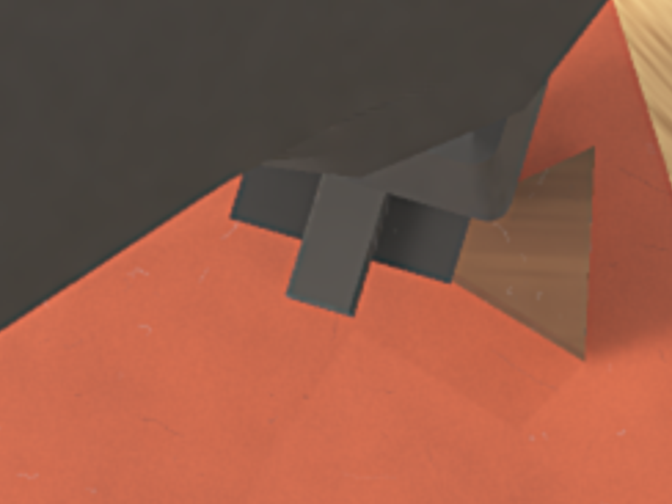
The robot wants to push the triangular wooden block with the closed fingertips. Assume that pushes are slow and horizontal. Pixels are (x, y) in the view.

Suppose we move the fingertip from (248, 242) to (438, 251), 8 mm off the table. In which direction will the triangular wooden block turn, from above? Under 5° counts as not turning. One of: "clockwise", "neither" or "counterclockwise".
neither
